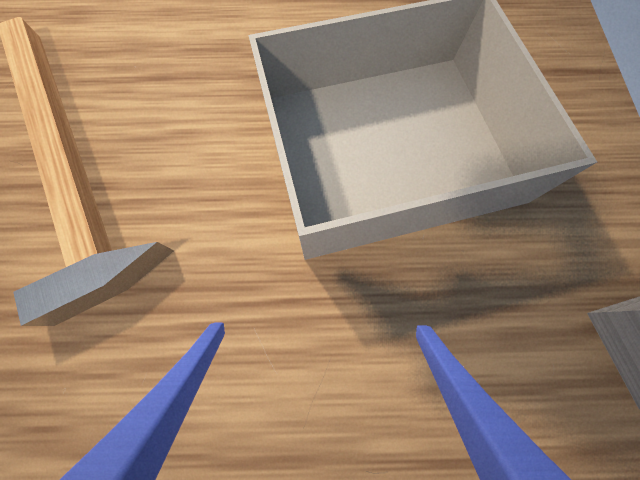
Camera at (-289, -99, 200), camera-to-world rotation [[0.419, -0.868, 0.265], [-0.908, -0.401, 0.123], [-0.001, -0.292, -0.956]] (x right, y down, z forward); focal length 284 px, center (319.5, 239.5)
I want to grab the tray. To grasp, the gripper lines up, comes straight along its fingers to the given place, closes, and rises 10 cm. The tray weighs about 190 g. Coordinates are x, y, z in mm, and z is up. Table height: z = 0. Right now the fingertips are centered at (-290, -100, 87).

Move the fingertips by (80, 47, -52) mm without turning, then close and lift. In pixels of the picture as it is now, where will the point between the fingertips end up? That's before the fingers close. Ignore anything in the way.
(305, 180)

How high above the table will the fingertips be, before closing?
35 mm

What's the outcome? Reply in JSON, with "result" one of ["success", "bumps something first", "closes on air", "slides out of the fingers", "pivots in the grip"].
{"result": "success"}
